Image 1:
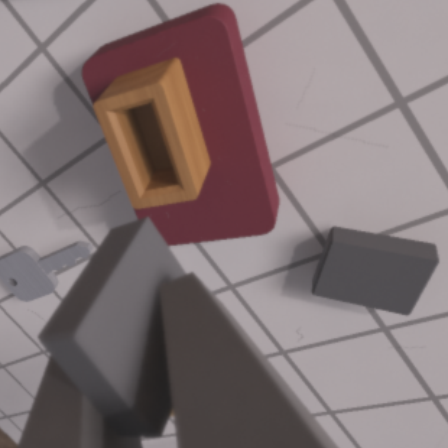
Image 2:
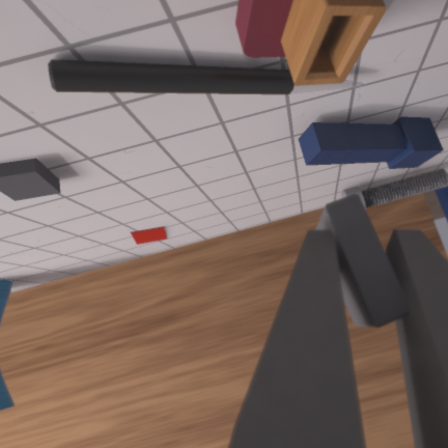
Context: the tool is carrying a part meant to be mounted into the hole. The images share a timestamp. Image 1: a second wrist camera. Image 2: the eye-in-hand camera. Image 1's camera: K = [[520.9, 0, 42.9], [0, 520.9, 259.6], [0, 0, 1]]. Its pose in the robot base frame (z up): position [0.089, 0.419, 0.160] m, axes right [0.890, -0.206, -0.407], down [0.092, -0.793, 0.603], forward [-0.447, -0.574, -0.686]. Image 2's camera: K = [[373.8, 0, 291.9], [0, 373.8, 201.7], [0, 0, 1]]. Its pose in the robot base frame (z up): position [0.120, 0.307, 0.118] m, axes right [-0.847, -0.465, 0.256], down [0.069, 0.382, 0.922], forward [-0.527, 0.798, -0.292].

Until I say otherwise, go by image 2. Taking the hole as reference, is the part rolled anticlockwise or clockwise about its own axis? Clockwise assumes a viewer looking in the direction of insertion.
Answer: anticlockwise
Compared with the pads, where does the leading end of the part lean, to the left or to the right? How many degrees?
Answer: left, 20 deg
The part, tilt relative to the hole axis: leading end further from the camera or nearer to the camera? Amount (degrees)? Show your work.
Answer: If it were straight, the part would be seen about 76° from end-on
It's seen about 78° from end-on
Its back end leans 78 - 76 = 2° further from the camera, so its leading end points nearer to the camera
Answer: nearer, 2 deg
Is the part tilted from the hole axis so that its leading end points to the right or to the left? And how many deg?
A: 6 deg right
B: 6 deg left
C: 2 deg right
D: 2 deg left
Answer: B
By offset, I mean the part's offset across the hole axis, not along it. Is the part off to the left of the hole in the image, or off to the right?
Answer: It's off to the left.
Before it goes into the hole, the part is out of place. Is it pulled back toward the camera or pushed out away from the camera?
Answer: Pulled back
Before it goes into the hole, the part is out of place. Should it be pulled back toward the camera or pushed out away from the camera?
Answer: Pushed out
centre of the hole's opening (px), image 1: (146, 151)
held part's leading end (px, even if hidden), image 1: (163, 268)
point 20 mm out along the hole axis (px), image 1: (119, 197)
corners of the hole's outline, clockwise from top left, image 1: (113, 114), (149, 104), (177, 187), (143, 193)
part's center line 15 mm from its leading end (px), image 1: (125, 338)
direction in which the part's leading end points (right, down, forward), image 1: [0.48, -0.63, 0.61]
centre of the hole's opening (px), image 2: (336, 50)
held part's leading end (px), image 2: (333, 211)
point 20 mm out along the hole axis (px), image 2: (359, 114)
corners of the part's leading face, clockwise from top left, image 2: (326, 203), (354, 193), (339, 218), (317, 226)
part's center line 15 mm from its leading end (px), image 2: (362, 277)
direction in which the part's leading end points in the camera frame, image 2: [-0.36, -0.89, 0.27]
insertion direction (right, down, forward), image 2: [-0.26, -0.92, 0.29]
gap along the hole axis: 44.0 mm
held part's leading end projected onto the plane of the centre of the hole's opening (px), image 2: (283, 48)
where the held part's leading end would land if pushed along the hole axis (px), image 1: (215, 141)
